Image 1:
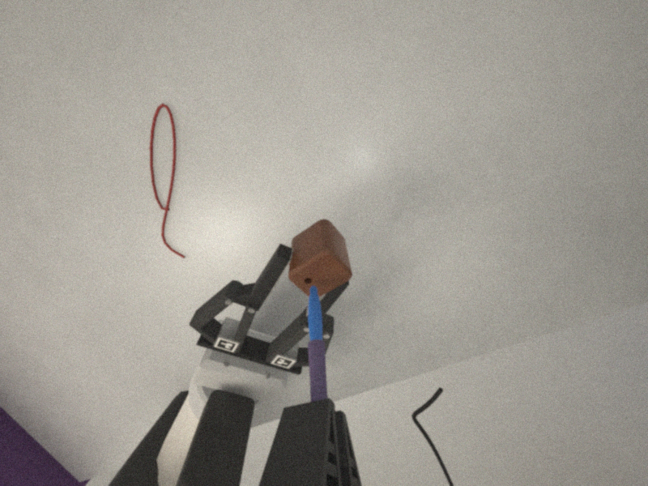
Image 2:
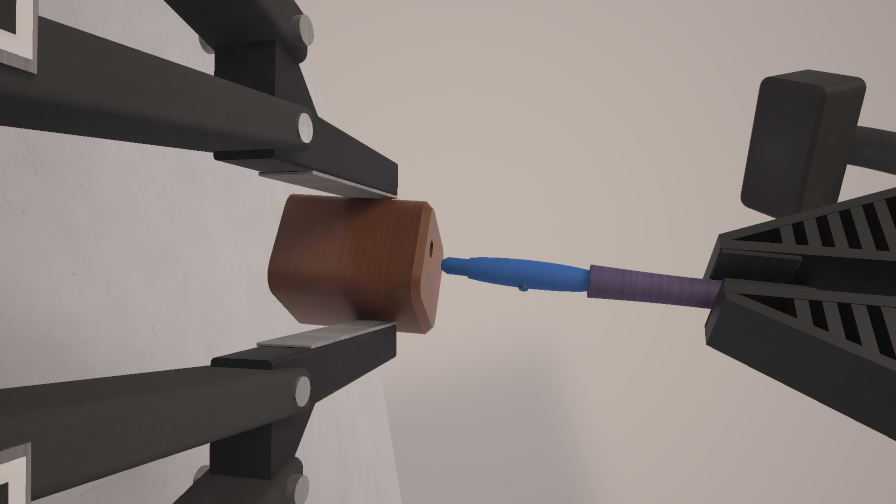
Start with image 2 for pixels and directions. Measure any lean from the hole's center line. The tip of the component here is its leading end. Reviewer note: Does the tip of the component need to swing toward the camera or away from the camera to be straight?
The tip needs to swing 2° toward the camera.

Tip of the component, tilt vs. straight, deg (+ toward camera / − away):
-2°

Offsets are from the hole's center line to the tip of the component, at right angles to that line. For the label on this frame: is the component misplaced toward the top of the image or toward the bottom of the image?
Bottom

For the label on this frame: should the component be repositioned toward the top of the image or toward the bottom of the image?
Top

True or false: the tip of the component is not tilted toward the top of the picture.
False

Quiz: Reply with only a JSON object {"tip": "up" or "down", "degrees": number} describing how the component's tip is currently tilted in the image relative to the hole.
{"tip": "up", "degrees": 2}
